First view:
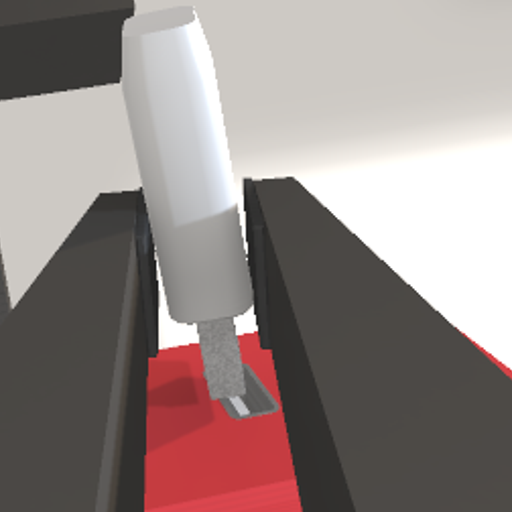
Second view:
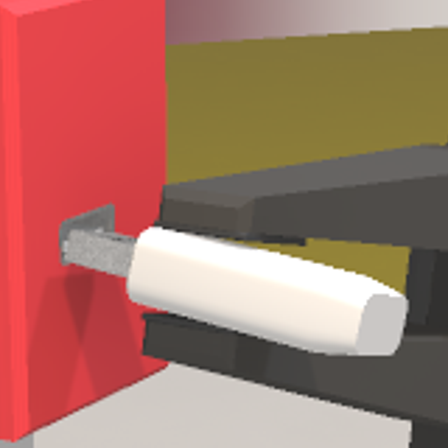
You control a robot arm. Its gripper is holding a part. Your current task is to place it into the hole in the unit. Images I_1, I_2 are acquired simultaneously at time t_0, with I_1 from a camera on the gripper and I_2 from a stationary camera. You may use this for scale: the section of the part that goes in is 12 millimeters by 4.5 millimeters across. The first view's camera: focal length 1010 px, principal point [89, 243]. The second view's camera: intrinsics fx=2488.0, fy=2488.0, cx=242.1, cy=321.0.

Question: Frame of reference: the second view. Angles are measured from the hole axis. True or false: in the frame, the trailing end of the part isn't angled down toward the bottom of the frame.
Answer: False
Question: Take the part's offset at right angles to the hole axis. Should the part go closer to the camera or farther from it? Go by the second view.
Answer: Farther
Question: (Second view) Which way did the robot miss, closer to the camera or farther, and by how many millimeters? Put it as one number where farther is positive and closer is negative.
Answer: -2 mm
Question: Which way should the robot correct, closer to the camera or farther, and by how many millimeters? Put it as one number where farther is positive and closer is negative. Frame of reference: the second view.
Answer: +2 mm
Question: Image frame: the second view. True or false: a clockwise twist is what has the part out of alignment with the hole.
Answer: True
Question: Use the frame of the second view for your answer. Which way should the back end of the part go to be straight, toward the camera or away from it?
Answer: Toward the camera, by 2°.
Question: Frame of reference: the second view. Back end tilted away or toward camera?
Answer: away
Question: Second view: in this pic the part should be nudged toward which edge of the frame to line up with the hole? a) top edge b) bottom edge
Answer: a
